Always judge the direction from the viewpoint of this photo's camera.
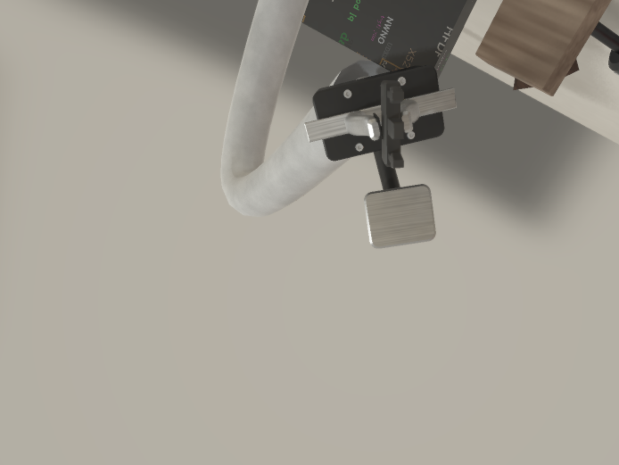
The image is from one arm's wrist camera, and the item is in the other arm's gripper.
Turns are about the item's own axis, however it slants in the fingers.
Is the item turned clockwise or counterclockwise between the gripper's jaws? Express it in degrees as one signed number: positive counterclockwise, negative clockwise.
-11

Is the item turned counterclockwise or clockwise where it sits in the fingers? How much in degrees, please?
clockwise, 11°
